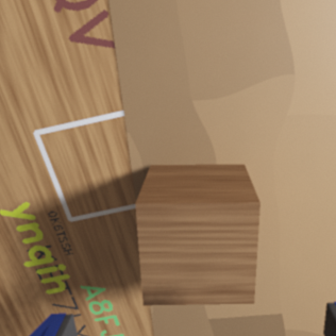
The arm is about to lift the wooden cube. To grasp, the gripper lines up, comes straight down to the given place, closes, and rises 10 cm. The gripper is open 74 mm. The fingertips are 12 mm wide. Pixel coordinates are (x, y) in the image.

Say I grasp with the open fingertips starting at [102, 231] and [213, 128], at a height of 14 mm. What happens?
It slips out as the fingers close.
